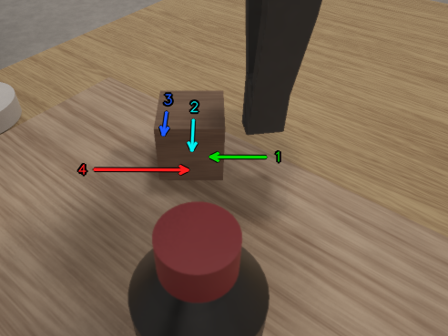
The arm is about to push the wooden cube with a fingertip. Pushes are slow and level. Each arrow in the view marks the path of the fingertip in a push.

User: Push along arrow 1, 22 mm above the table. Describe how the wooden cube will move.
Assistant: It slides, and turns clockwise by about 25° (seen from above).

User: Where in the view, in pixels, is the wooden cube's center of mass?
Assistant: (191, 135)

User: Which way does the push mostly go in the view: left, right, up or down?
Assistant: left

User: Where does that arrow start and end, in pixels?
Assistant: From (265, 157) to (210, 156)
